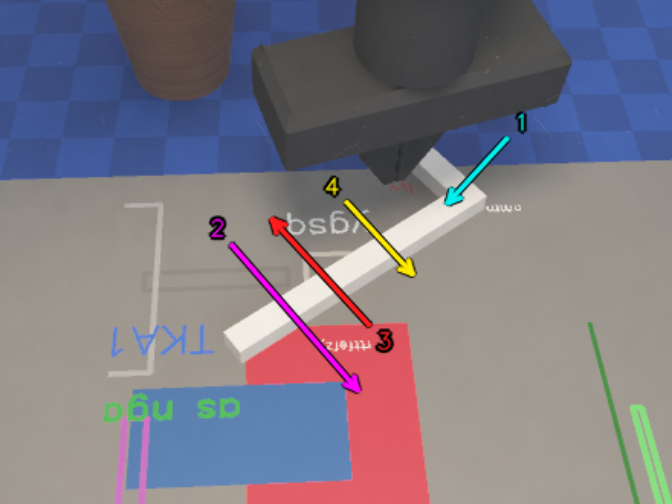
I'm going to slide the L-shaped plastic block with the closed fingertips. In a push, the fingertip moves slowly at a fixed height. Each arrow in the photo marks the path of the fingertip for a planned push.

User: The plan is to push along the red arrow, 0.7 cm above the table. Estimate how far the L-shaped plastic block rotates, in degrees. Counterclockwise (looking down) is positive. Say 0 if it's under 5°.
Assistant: -38
